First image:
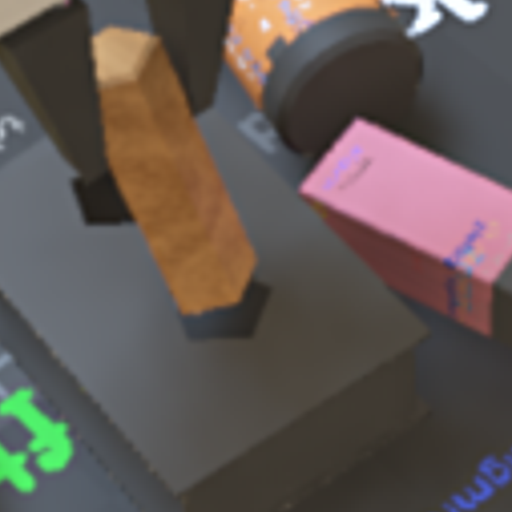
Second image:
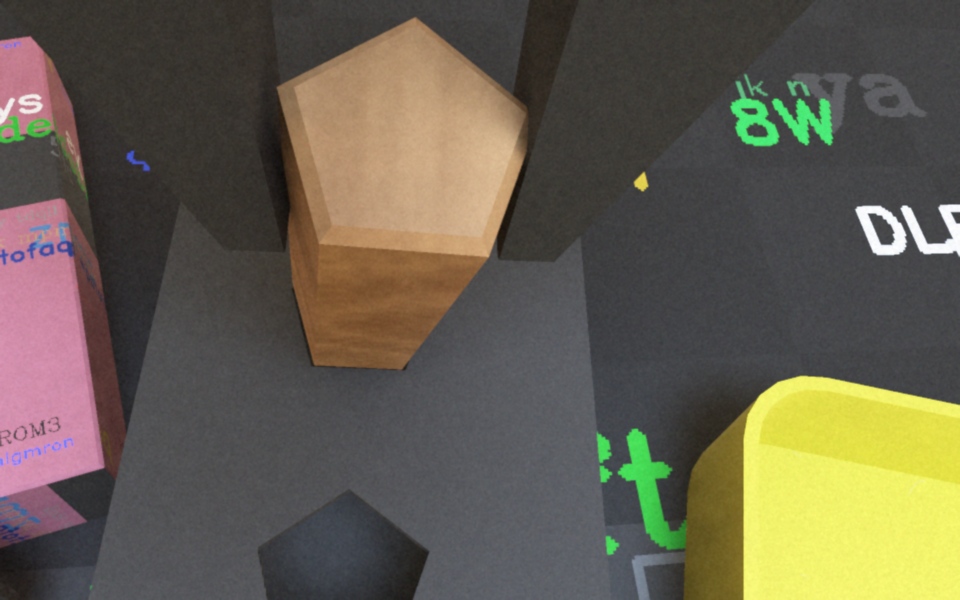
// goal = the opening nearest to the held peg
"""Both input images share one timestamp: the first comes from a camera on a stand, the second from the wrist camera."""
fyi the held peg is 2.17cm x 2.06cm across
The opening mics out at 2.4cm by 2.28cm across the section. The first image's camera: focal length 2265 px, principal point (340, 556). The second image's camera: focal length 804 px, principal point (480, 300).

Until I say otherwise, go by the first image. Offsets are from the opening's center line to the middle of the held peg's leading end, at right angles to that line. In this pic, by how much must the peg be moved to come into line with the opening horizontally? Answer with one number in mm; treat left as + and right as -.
-1 mm

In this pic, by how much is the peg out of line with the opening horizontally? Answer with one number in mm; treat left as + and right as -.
+1 mm

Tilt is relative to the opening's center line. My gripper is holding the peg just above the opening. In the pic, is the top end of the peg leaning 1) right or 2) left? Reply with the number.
2

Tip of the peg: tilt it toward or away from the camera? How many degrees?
Away, 13°

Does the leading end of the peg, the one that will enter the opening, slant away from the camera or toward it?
toward

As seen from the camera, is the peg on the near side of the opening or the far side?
far

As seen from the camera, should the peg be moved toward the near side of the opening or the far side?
near

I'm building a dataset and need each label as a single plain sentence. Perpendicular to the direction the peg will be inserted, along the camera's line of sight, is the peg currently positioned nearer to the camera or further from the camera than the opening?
It is positioned further from the camera.
